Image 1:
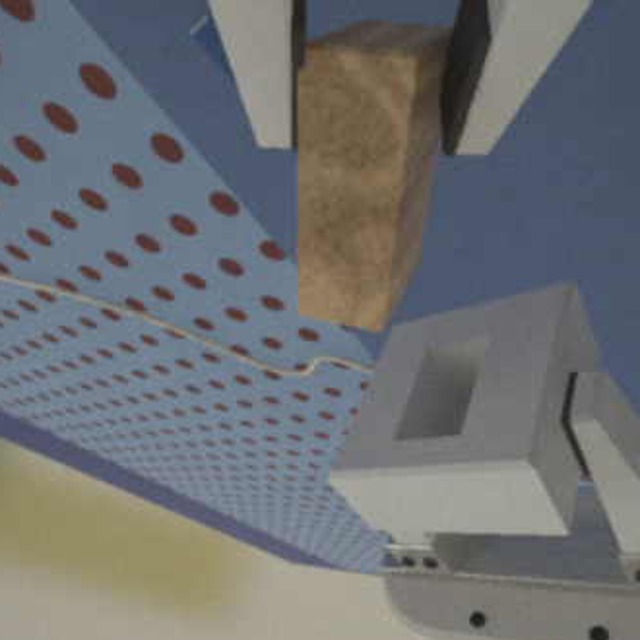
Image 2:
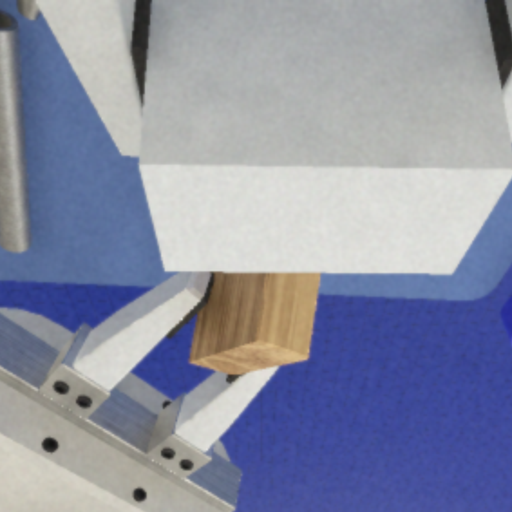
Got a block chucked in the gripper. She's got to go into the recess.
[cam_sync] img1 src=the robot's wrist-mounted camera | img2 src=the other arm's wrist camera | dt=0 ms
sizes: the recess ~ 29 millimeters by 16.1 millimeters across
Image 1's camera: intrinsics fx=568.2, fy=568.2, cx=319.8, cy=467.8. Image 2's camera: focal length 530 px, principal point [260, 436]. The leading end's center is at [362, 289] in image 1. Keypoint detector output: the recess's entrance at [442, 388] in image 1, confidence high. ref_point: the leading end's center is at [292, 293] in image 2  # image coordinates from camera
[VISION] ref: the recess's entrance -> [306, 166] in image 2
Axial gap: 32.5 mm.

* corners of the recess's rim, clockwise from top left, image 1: [427, 349], [490, 336], [460, 435], [392, 441]
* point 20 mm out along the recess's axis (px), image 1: [401, 320]
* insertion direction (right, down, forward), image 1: [0.54, 0.60, 0.59]
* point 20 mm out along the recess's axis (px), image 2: [296, 239]
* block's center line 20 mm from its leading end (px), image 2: [249, 311]
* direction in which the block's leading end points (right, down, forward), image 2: [0.53, -0.01, -0.85]
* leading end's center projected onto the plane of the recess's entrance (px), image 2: [307, 190]
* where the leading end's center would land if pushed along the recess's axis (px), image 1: [435, 406]
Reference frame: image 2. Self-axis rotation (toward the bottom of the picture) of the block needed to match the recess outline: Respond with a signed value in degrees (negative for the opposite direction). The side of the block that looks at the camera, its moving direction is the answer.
6
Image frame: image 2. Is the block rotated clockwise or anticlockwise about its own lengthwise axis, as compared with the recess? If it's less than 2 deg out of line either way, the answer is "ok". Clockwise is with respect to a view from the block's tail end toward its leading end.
anticlockwise
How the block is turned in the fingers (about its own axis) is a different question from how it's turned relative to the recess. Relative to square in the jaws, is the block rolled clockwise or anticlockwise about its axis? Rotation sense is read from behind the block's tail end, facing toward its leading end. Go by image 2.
clockwise
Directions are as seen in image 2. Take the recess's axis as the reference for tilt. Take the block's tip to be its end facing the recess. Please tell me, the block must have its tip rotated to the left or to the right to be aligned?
To the left.
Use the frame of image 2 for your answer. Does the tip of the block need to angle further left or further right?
Further left
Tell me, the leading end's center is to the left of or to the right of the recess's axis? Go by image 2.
right
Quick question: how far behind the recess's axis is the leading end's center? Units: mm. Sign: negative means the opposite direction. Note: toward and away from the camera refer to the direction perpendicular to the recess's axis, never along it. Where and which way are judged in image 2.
-5.3
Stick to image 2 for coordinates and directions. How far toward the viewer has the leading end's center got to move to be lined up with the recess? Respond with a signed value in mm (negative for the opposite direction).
-5.3
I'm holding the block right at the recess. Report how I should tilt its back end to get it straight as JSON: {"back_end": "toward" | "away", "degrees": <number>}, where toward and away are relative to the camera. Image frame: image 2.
{"back_end": "toward", "degrees": 12}
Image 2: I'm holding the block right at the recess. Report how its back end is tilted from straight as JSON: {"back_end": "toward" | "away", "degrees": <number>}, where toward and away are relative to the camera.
{"back_end": "away", "degrees": 12}
